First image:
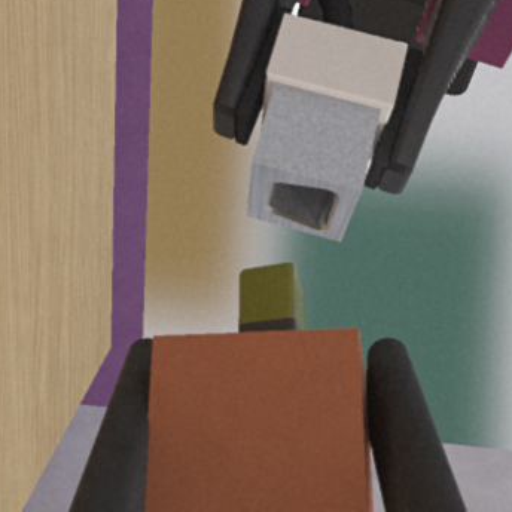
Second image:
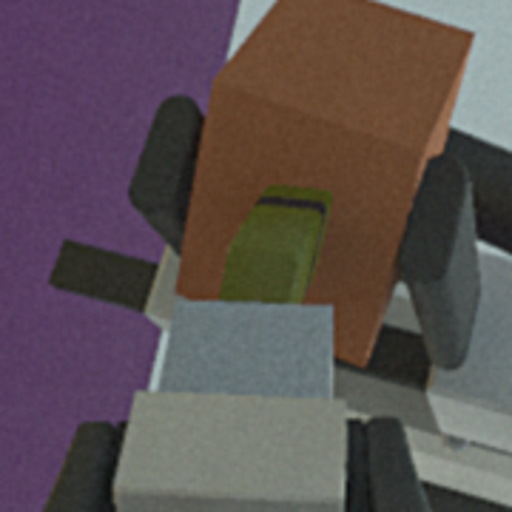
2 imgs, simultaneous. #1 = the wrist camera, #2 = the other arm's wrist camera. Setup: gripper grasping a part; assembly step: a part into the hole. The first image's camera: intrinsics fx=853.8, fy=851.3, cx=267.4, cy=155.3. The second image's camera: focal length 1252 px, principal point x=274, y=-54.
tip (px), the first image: x=271, y=278
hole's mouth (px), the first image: x=299, y=204
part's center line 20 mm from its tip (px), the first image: x=271, y=422
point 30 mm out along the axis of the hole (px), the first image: x=244, y=407
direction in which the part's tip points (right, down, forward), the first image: [0.00, -0.89, 0.45]
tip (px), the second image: x=255, y=291
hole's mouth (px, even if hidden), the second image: x=257, y=385
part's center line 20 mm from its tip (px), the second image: x=310, y=191
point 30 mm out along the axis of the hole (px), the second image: x=278, y=203
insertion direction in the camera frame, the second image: [-0.08, 0.43, -0.90]
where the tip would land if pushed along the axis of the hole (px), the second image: x=245, y=367
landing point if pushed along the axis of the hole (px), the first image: x=290, y=208
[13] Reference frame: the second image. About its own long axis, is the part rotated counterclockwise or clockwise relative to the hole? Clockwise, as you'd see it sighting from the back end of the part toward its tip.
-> counterclockwise
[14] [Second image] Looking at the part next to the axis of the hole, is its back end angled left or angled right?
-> right
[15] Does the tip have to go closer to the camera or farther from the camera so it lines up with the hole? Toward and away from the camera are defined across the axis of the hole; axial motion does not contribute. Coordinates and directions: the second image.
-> farther
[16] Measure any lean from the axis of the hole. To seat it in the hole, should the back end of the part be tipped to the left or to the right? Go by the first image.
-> left
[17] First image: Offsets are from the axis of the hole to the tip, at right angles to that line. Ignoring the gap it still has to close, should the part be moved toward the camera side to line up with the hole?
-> Yes
